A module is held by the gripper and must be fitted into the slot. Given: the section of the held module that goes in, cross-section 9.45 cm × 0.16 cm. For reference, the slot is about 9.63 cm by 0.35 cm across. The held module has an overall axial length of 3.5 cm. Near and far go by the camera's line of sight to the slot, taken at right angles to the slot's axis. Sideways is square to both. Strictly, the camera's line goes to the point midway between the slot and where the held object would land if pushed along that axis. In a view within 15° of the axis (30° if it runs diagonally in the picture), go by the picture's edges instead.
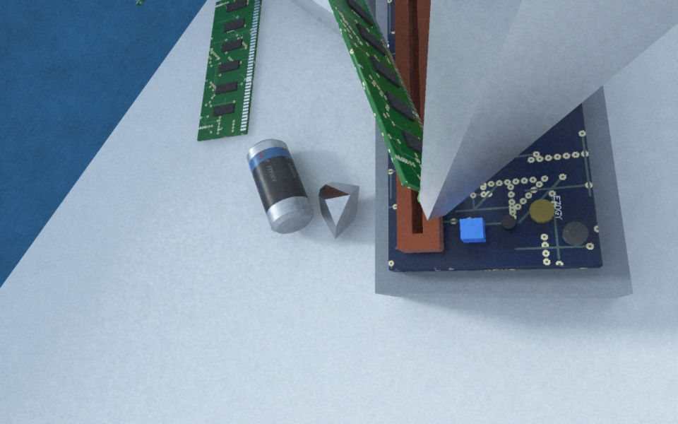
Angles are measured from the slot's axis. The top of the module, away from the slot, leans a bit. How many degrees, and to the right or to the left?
13° to the left
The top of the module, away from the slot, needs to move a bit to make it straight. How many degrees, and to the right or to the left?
13° to the right
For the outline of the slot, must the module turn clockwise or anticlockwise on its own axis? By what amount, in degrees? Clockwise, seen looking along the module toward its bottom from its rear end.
20° clockwise
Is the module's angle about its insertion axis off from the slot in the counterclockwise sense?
Yes.
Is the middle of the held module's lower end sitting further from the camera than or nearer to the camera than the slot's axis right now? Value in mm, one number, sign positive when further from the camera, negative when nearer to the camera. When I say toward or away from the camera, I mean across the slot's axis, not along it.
6.1
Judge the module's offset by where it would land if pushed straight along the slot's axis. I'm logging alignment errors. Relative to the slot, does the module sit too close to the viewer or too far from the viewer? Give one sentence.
It sits too far from the viewer.
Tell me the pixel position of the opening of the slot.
[414, 99]
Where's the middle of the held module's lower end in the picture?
[404, 87]
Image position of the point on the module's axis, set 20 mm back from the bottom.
[375, 65]
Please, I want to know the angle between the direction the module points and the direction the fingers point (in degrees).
35
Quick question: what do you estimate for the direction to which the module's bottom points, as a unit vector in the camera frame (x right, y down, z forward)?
[0.58, 0.13, 0.80]
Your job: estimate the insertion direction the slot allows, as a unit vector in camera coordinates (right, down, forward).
[0.41, 0.23, 0.88]
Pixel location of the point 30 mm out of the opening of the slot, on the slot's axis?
[388, 51]
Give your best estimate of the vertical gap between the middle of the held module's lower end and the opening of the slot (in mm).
0.7
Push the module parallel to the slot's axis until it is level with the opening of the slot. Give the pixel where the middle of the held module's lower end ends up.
[404, 88]
